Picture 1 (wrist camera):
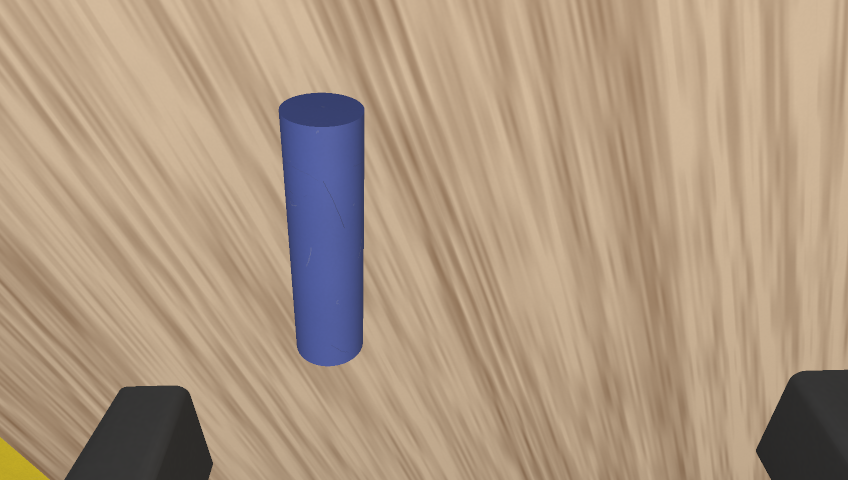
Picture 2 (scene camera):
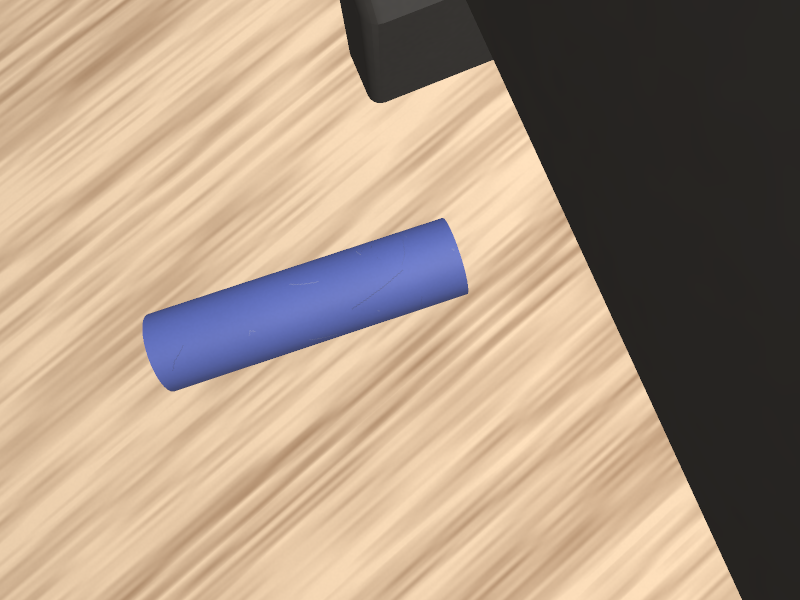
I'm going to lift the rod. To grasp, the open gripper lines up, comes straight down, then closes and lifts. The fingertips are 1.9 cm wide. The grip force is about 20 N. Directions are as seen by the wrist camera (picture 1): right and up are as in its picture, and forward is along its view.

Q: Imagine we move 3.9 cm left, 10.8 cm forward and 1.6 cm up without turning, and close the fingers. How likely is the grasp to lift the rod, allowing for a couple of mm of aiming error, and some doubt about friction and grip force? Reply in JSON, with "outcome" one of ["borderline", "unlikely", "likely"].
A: {"outcome": "likely"}

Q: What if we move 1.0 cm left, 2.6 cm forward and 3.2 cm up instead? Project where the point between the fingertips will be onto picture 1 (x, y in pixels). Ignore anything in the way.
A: (420, 213)

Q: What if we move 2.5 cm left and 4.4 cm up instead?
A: (318, 121)

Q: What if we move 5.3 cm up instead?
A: (488, 56)

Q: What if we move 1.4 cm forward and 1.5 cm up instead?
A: (479, 308)
